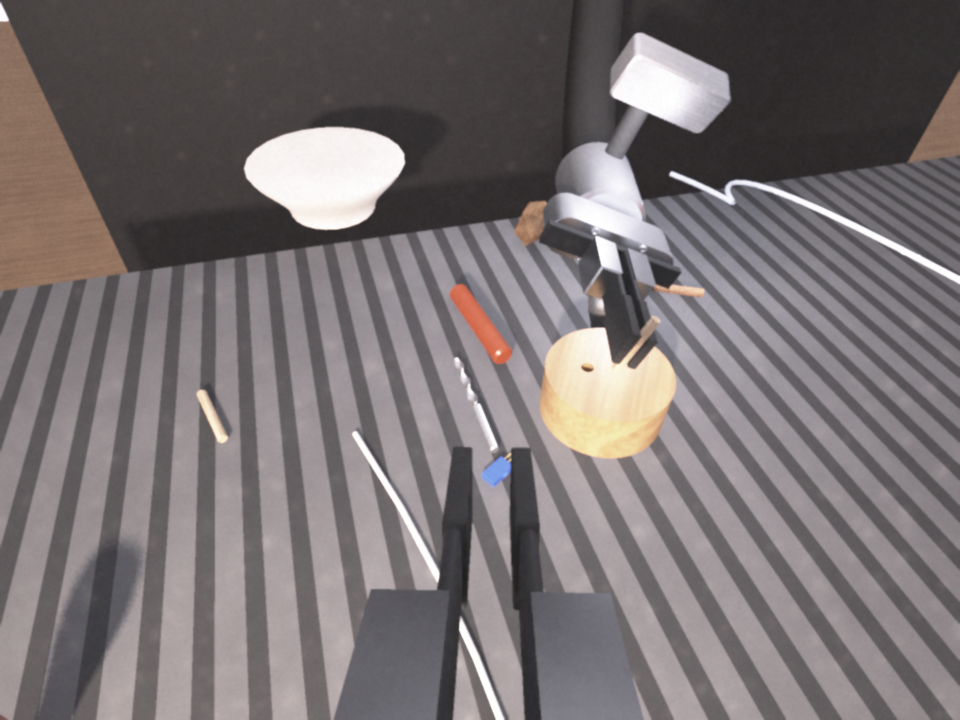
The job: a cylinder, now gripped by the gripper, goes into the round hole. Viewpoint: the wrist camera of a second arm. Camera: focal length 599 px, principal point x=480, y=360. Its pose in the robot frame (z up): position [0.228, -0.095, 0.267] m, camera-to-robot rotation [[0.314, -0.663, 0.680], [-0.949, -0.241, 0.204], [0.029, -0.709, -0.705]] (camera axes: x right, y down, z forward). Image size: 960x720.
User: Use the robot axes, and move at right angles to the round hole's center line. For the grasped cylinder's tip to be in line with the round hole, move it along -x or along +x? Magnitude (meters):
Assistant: 0.0023 m -x
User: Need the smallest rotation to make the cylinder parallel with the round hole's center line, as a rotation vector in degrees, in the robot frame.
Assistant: [-19, -6, 0]
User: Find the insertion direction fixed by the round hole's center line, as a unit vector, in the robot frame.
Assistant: [0.00, 0.00, -1.00]
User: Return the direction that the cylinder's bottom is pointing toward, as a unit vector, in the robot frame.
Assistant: [-0.10, 0.33, -0.94]
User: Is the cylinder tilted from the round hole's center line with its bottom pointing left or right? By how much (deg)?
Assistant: 19° left
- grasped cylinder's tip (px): x=615, y=370
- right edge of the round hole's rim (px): x=593, y=369
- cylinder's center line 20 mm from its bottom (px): x=634, y=345
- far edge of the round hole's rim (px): x=588, y=363
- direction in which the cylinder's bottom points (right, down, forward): [-0.37, 0.65, 0.66]
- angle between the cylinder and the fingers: 90°
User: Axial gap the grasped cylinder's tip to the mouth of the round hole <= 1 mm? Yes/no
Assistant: yes
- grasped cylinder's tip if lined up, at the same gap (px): x=587, y=366
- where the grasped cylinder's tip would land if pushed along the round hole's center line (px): x=614, y=371
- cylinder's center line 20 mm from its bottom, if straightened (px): x=622, y=343
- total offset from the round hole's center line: 0.0150 m
